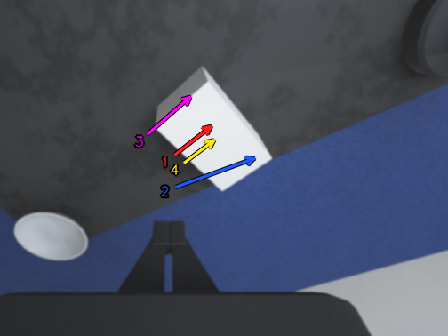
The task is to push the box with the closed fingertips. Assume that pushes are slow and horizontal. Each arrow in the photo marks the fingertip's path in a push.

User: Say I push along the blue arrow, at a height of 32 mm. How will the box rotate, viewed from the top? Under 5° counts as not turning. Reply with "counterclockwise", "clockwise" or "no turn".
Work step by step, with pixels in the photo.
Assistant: The push goes from (176, 187) to (253, 158).
In the photo, it goes mostly right.
The center of mass is at (212, 131). Projected to the push's height, it's at (213, 135).
The push's line passes below the center of mass.
Pushing right, below the center of mass, turns it counterclockwise.
Answer: counterclockwise
